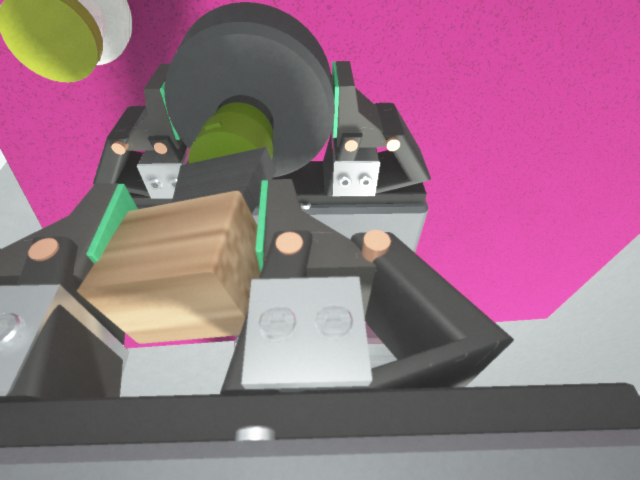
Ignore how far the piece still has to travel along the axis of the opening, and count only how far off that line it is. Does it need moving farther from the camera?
Yes.

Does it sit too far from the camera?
No.

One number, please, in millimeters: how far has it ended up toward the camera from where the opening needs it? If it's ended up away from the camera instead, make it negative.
+3 mm

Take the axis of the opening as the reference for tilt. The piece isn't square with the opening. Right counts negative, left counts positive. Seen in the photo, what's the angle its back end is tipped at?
6°

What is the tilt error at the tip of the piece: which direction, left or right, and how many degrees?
Right, 6°

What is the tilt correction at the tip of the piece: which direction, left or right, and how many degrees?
Left, 6°

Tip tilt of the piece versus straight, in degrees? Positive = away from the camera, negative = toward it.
+3°

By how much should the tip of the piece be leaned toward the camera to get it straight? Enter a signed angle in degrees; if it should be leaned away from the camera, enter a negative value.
3°
